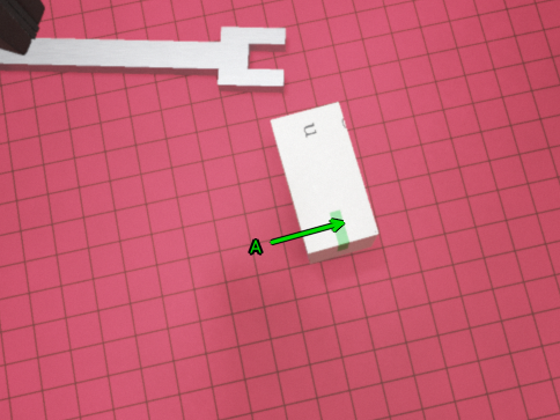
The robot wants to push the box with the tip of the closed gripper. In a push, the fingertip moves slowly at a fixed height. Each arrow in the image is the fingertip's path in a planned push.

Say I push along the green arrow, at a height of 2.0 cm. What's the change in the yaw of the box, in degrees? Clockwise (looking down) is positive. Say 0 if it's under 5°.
-37
